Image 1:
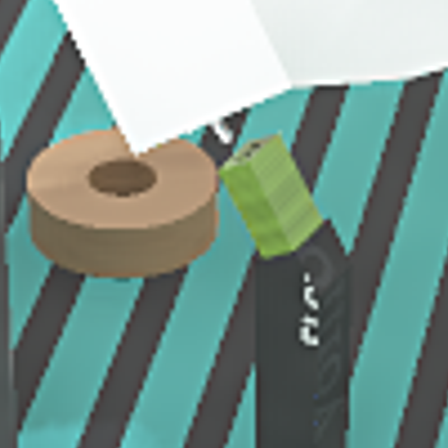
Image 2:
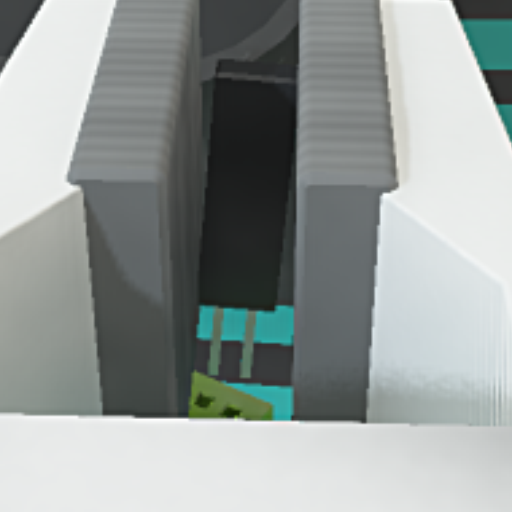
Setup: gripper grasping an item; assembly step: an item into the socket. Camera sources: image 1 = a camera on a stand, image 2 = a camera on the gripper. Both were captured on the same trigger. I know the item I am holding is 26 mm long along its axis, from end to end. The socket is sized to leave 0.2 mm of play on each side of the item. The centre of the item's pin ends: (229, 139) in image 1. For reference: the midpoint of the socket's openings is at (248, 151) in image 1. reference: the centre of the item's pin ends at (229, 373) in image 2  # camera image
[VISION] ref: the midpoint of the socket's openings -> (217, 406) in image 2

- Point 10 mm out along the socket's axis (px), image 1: (210, 76)
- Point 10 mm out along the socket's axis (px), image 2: (214, 309)
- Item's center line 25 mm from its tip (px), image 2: (257, 79)
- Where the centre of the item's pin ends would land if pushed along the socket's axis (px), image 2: (229, 392)
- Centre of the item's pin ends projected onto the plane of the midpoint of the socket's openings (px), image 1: (237, 154)

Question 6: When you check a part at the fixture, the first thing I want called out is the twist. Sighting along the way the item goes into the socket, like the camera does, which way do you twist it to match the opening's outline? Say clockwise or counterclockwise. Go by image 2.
clockwise

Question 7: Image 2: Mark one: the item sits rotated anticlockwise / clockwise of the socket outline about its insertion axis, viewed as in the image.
anticlockwise

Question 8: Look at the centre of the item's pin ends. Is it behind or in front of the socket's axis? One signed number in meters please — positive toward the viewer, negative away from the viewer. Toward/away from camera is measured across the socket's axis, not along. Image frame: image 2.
-0.0015

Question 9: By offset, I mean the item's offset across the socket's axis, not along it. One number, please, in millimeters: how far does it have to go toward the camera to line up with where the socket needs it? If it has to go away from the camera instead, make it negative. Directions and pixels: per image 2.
+1.5 mm

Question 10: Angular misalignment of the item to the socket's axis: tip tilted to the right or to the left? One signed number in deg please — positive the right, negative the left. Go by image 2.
-5

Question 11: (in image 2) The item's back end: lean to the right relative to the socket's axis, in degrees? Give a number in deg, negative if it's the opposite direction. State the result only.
5

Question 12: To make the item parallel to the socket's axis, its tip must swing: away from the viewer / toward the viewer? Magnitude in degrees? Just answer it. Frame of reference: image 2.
Away, 10°

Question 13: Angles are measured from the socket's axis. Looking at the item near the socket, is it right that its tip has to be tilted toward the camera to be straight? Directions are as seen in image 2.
No

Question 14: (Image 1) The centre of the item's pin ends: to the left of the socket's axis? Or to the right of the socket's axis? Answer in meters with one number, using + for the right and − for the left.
-0.0014

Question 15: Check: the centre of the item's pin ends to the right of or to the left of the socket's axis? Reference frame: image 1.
Left

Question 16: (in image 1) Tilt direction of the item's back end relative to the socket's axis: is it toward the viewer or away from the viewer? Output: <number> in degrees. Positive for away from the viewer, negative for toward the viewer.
7
